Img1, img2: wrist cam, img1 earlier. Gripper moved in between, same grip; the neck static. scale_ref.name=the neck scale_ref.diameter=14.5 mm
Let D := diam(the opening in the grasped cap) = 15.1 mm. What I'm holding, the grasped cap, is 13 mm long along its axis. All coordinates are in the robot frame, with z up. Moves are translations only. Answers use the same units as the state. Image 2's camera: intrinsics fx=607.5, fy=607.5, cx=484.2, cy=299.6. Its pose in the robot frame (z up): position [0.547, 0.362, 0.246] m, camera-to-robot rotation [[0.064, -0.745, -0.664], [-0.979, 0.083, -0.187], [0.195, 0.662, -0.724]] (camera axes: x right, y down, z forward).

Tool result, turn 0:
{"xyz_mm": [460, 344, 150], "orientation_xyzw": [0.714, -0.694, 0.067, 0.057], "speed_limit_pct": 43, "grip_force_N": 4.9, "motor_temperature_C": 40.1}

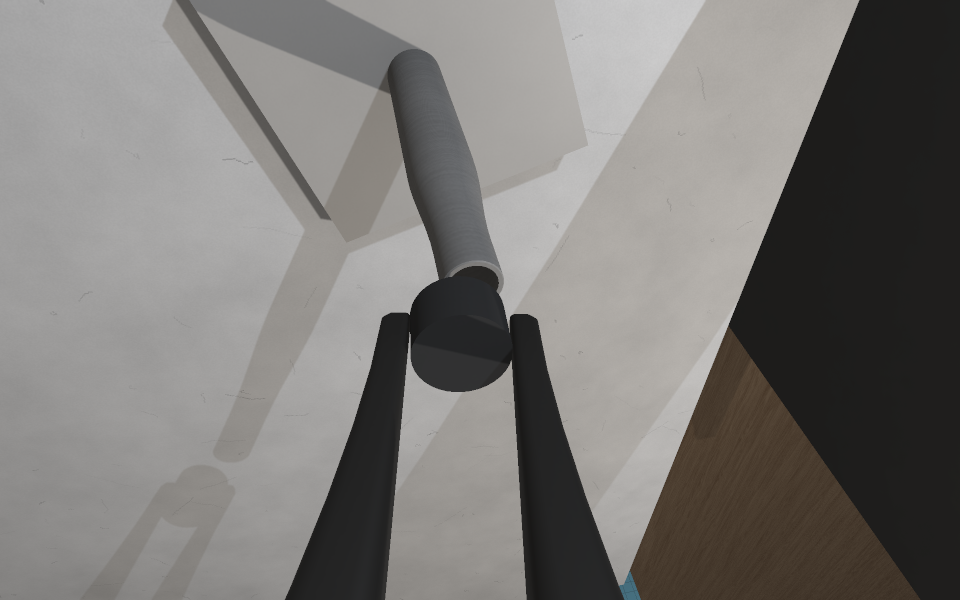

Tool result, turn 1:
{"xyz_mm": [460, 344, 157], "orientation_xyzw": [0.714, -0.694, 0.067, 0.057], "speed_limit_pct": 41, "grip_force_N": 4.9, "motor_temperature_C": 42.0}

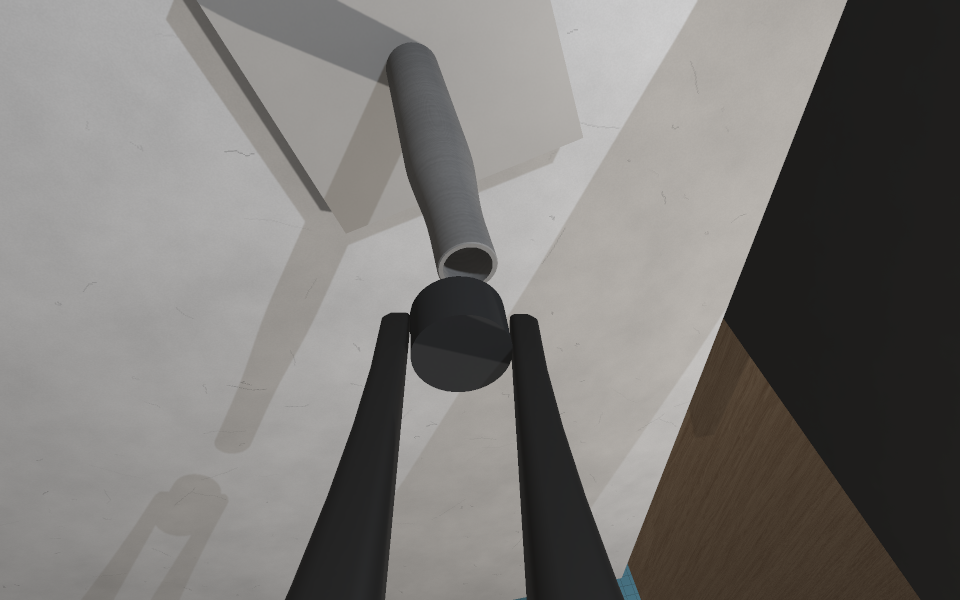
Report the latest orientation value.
[0.714, -0.694, 0.067, 0.057]
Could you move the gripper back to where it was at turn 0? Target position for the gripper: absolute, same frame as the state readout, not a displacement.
[460, 344, 150]
